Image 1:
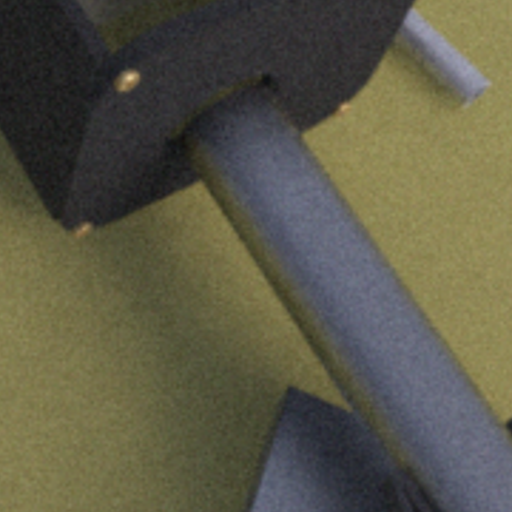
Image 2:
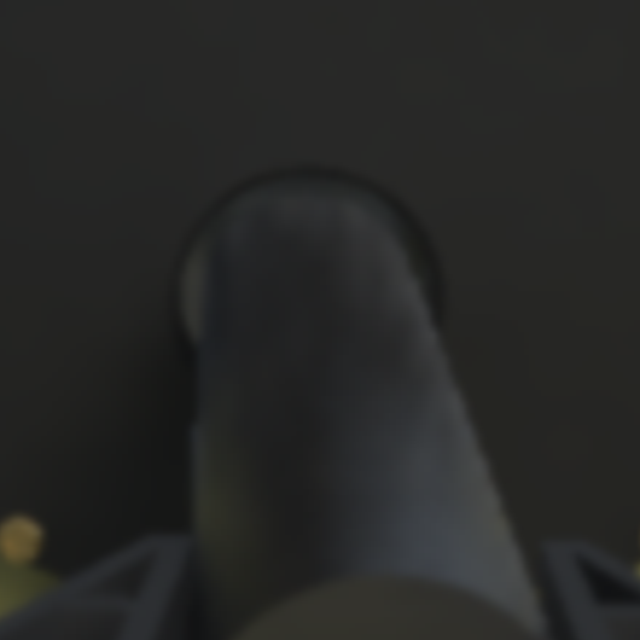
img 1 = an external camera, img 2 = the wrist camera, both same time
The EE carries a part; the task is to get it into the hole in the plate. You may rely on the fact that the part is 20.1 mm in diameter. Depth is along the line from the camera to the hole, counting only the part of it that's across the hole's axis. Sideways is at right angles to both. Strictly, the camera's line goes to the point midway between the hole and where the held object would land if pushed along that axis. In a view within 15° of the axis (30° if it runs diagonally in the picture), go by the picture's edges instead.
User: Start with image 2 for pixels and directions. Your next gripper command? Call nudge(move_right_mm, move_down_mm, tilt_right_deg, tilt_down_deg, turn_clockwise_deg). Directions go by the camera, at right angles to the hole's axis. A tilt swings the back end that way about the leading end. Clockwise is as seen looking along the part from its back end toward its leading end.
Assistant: nudge(0.0, 0.2, 0, 0, 0)

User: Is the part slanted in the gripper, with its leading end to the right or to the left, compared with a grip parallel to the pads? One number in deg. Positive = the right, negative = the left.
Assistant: -4

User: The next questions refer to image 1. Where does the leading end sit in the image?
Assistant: [223, 117]

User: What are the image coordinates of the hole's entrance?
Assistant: [222, 117]

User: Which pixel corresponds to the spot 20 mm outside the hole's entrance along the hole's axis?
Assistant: [280, 204]

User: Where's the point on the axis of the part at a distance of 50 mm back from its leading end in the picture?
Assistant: [378, 346]

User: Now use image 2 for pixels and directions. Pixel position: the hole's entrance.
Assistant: [307, 302]

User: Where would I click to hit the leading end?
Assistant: [307, 300]

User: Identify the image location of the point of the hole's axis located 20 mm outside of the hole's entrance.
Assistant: [315, 359]

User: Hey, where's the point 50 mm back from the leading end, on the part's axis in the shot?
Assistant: [336, 471]

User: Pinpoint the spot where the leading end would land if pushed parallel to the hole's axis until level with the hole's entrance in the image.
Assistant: [307, 300]

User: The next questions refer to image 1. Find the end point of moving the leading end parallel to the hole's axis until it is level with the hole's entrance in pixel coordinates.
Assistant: [222, 116]

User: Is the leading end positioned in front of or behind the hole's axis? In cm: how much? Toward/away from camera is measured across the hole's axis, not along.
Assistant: in front, 0.02 cm
